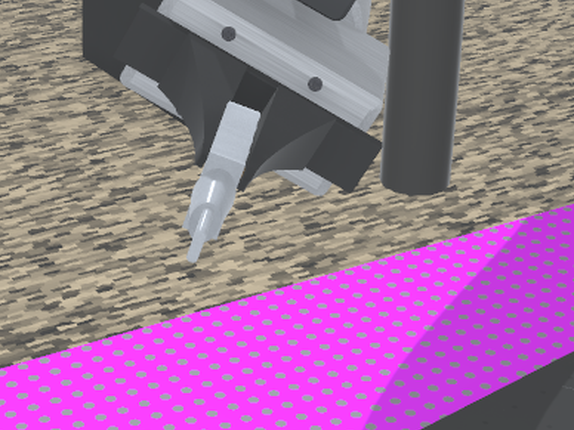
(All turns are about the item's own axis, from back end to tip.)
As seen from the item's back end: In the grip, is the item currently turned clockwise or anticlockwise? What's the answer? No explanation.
clockwise
